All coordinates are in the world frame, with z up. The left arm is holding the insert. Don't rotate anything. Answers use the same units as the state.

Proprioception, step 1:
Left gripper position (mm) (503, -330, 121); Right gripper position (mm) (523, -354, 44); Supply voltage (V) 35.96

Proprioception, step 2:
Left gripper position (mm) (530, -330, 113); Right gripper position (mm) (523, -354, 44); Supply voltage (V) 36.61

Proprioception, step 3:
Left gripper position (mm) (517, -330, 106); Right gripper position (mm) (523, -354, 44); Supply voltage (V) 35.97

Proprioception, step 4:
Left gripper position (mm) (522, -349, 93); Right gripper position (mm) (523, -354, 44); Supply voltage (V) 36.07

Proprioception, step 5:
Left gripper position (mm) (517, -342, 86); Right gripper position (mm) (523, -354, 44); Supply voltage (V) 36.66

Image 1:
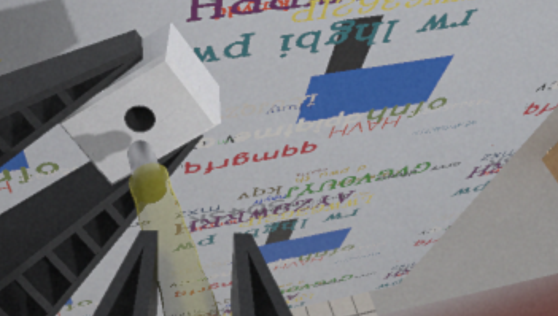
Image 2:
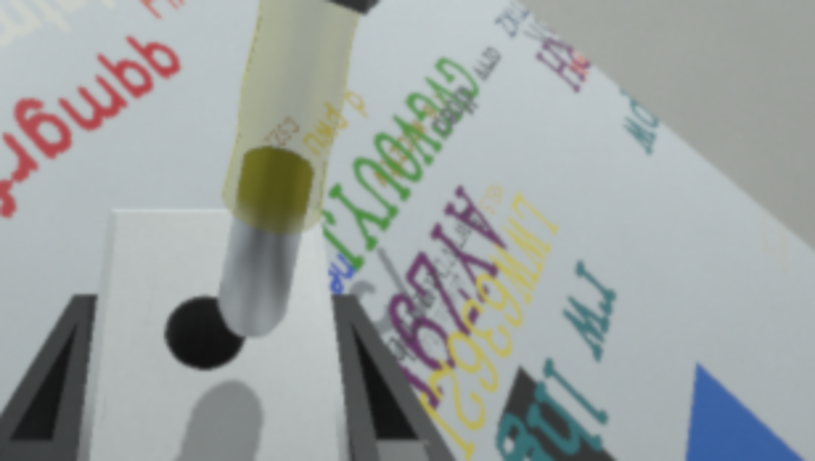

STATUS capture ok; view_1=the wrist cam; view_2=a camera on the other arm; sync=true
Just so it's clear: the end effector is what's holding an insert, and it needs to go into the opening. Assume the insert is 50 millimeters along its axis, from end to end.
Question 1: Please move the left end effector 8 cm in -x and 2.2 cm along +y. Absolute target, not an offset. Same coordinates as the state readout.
(437, -320, 86)
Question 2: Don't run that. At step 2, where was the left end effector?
(530, -330, 113)
